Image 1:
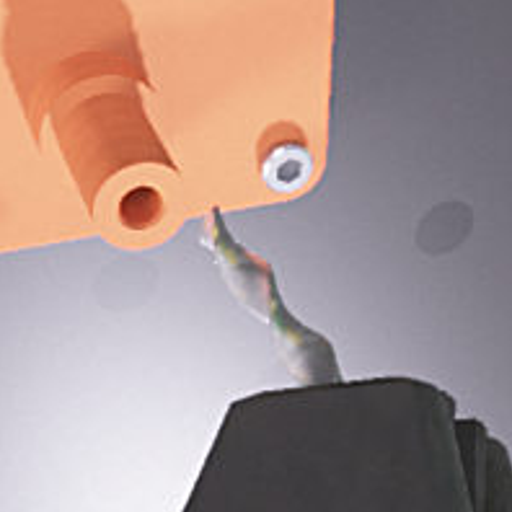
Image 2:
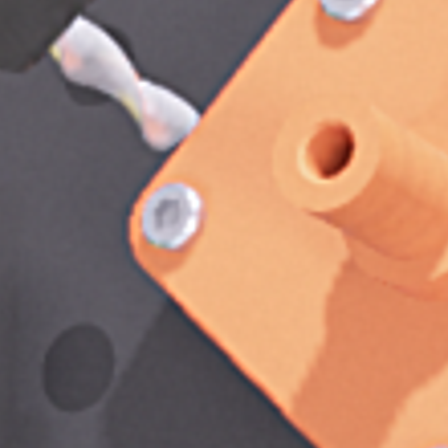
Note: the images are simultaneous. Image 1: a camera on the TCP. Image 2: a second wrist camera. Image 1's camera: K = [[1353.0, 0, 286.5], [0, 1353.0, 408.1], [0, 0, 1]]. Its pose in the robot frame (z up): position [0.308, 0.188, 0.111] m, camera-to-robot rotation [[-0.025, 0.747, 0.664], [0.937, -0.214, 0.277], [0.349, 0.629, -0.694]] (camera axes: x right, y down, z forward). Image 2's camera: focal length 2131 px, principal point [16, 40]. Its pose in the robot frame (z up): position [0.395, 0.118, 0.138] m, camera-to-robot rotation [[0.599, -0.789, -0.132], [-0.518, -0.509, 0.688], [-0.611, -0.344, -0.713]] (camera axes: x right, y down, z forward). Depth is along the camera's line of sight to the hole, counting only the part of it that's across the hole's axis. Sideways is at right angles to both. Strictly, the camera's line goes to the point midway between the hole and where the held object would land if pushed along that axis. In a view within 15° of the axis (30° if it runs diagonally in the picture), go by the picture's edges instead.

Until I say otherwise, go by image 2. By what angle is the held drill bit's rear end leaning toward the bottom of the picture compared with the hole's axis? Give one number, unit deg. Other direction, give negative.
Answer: -7.7

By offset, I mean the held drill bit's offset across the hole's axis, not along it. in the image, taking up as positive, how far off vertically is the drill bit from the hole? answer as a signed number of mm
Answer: -4.5 mm

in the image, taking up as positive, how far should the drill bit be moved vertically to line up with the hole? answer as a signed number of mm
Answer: +4.5 mm

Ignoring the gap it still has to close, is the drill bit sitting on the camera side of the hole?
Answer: No

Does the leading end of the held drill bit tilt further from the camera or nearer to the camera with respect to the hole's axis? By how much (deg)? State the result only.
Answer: 7.3 degrees nearer

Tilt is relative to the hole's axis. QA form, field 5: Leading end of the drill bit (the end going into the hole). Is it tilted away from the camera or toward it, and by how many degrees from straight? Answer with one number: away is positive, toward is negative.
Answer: -7.3°
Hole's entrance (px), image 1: [141, 207]
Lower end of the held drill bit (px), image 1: [210, 224]
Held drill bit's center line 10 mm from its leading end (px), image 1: [262, 294]
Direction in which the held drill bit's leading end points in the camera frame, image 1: [-0.48, -0.67, 0.57]
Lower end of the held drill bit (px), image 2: [176, 132]
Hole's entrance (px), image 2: [326, 151]
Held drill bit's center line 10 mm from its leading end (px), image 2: [98, 66]
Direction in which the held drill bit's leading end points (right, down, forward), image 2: [0.61, 0.50, 0.62]
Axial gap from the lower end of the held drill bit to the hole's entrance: 12.1 mm
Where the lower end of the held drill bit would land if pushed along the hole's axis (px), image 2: [262, 180]
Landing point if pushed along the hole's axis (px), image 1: [170, 156]
